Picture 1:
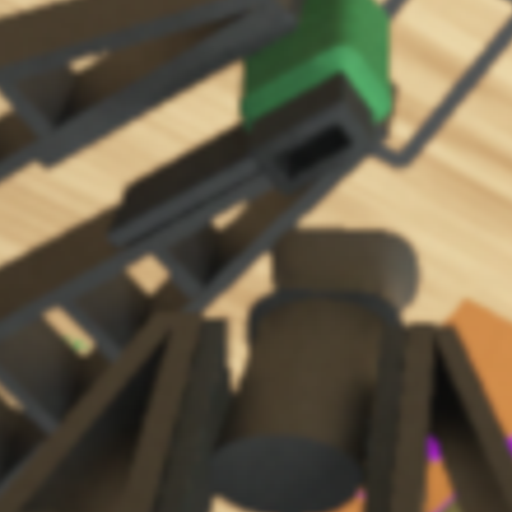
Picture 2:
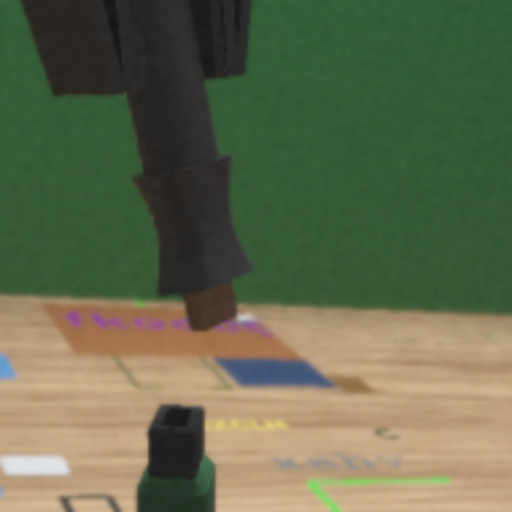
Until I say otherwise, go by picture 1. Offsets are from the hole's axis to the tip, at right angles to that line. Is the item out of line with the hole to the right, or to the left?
right
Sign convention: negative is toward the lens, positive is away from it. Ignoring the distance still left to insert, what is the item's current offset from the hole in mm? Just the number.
2.8
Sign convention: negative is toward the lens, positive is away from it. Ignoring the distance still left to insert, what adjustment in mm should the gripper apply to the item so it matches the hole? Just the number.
-2.8
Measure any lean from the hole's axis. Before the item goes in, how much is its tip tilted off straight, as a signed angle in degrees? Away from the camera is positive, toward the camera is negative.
+10.5°
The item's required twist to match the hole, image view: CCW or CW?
CCW
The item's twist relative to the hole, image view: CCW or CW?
CW
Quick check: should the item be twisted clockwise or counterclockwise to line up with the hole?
counterclockwise
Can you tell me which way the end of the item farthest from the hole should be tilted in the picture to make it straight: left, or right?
Right
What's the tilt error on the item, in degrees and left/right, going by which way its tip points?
6.2° right
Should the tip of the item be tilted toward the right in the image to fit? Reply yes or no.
no
